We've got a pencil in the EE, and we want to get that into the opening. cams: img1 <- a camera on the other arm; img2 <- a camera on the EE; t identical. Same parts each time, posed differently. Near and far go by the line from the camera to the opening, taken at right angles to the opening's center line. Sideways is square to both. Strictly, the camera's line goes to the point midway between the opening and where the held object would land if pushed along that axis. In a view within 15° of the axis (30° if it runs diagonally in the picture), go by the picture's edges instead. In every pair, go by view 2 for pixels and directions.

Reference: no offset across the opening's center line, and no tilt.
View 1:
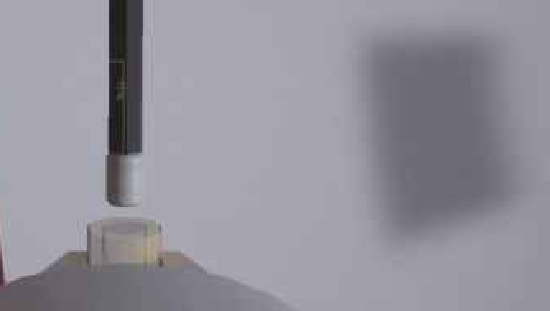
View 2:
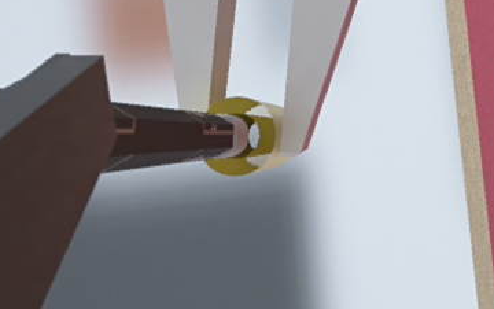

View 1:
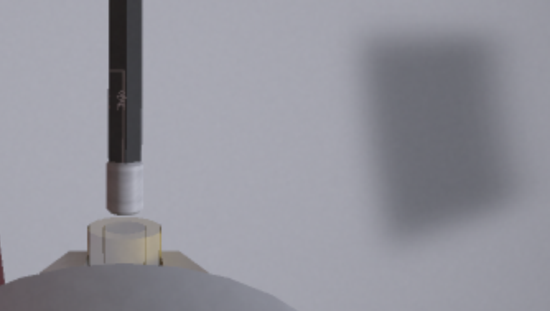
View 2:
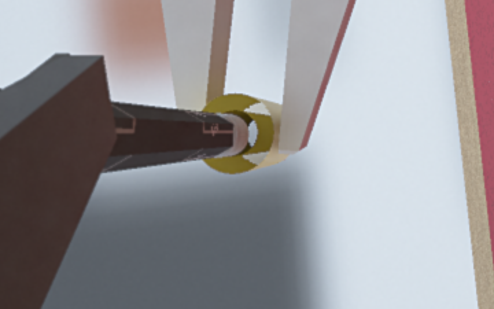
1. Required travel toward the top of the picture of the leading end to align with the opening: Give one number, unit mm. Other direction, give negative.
0.5
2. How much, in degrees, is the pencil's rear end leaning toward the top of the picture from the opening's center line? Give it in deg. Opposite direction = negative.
0
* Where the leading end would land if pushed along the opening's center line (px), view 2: [233, 135]

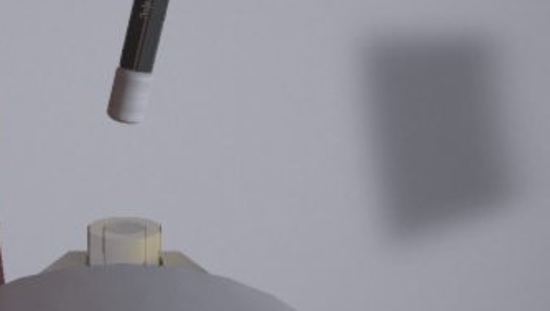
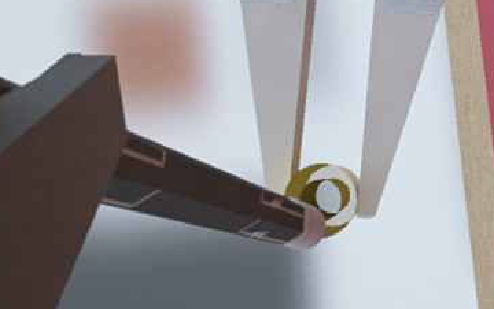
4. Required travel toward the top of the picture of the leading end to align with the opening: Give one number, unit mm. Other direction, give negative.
5.1
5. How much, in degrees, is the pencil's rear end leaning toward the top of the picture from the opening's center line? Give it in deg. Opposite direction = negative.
10
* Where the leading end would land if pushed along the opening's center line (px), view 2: [319, 219]

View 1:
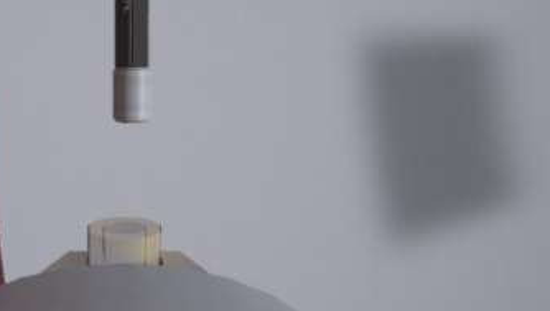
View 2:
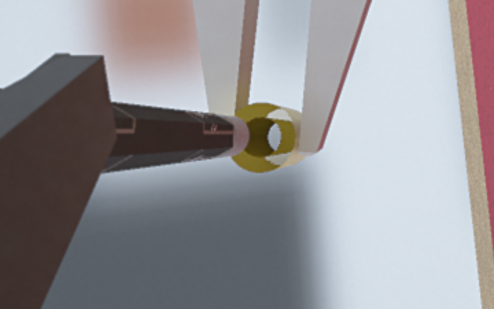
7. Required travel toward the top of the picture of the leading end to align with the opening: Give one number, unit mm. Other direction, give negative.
-0.4
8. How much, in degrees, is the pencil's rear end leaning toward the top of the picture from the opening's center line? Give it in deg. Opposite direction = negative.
0
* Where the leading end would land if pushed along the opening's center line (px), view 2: [254, 135]

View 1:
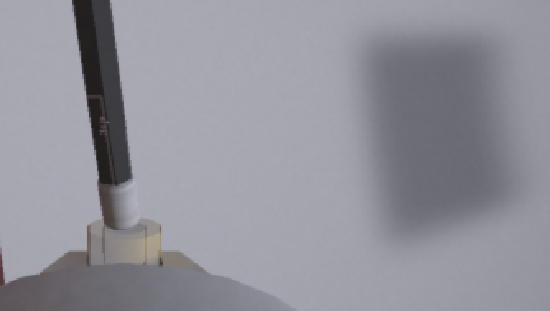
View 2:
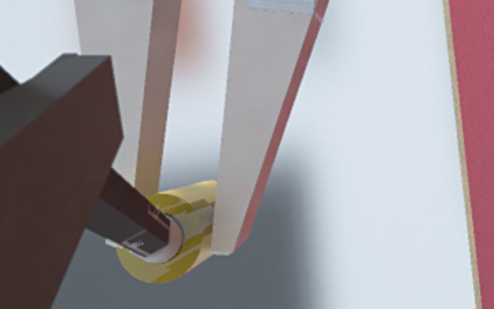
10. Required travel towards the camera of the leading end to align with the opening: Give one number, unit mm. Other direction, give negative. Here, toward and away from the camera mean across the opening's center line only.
-0.4
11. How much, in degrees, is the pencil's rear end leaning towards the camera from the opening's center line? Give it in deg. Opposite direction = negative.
14
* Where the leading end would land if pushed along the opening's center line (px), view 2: [162, 240]

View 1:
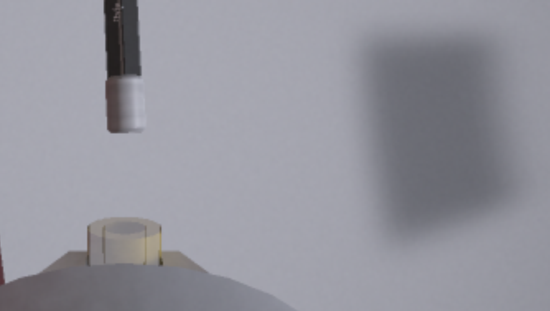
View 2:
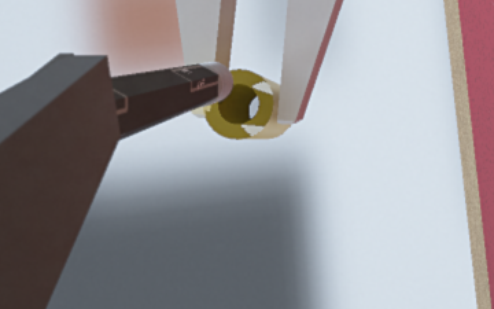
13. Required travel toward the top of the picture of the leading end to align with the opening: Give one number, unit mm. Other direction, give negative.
-4.3
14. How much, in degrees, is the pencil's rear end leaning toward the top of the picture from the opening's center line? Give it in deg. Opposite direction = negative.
-8
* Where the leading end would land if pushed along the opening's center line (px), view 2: [238, 89]
